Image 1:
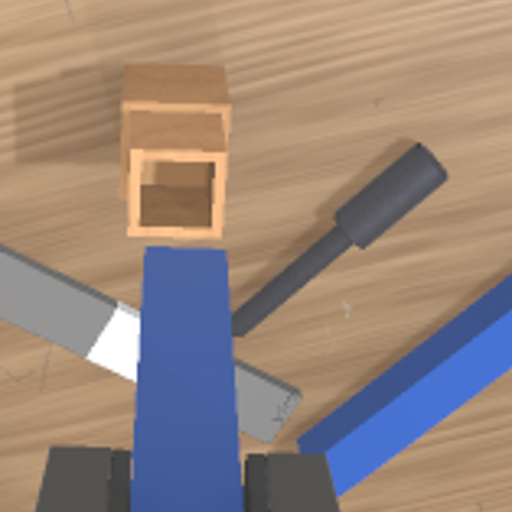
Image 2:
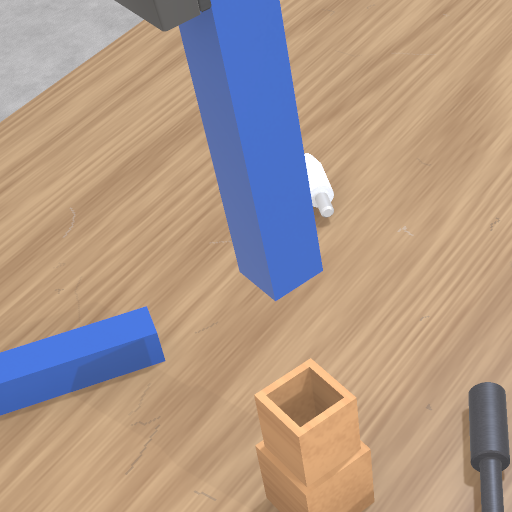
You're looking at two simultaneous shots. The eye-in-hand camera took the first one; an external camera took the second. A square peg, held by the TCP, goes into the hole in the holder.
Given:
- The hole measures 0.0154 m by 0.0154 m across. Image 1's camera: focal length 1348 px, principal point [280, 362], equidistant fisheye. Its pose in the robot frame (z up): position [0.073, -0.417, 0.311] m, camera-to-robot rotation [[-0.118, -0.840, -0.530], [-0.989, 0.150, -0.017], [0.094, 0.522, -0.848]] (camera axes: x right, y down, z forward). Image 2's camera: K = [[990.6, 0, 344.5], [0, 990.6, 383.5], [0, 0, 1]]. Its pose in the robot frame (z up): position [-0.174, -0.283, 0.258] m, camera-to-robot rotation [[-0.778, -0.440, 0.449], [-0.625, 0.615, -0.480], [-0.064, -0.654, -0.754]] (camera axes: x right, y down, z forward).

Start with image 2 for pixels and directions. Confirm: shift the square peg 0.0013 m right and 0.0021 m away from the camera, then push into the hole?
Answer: Not yet. That move goes the wrong way. Tilt the square peg's rear end 2.2 degrees right, pivoting on its tip. Move the square peg 0.0013 m right and 0.0021 m toward the camera. Then slide it straight in.
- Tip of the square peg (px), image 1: [184, 283]
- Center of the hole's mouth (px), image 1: [176, 194]
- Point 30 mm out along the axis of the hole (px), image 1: [180, 258]
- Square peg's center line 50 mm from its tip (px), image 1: [184, 435]
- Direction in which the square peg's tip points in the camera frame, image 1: [-0.06, -0.51, 0.86]
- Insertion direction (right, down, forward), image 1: [-0.09, -0.52, 0.85]
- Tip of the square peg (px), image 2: [281, 271]
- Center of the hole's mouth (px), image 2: [305, 396]
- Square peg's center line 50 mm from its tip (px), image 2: [244, 92]
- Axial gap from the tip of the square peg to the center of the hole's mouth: 0.0450 m
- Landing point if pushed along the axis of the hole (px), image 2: [299, 391]
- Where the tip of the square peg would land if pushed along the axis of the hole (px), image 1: [177, 183]
